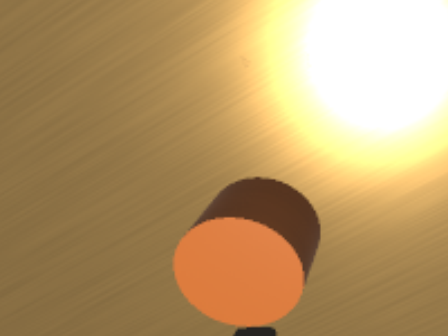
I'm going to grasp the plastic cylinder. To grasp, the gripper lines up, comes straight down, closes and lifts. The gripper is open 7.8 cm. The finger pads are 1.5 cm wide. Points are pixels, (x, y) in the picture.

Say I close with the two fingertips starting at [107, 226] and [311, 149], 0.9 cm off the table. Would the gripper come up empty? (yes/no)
yes
